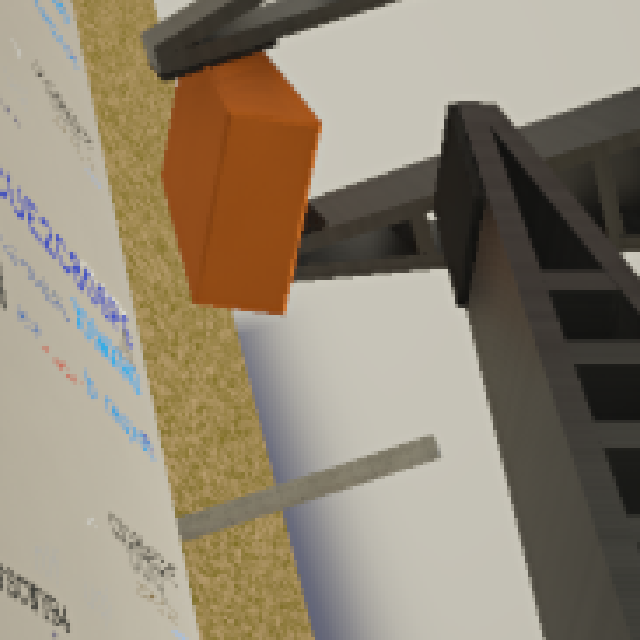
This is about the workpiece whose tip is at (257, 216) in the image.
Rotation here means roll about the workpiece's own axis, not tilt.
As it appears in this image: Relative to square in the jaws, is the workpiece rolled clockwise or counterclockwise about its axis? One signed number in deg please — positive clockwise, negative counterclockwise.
25
